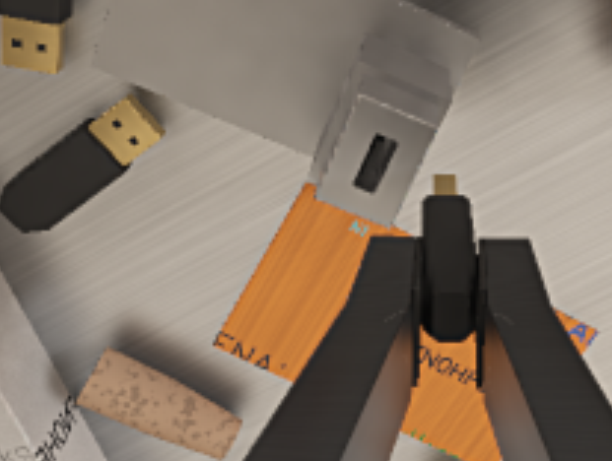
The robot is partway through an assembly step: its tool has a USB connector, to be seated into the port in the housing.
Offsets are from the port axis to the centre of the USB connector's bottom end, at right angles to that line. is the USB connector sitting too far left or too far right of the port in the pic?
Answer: too far right
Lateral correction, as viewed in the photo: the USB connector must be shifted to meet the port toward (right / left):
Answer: Left
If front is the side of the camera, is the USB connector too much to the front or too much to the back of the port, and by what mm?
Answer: Too much to the back, 5.4 mm.
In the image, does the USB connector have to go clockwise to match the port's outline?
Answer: Yes.
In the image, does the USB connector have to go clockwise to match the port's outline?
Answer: Yes.
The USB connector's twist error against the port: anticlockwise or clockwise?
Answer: The twist error is anticlockwise.
